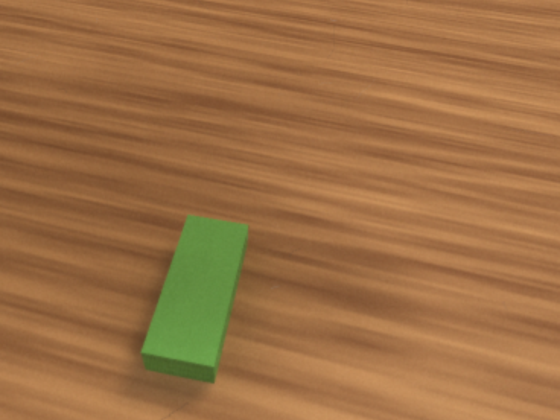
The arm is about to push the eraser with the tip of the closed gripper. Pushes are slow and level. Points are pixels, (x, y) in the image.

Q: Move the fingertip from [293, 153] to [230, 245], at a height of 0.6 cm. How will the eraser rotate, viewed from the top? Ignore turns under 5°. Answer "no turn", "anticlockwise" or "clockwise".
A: no turn
